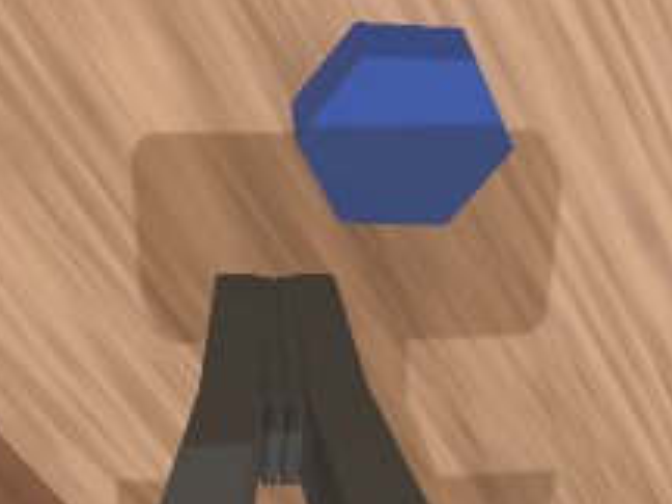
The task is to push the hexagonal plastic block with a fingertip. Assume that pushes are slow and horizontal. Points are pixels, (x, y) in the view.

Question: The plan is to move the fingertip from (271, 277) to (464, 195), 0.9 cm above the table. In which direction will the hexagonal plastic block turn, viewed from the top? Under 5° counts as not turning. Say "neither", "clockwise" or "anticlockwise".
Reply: anticlockwise

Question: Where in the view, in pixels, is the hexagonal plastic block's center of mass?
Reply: (401, 126)

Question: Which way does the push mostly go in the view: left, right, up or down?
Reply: right
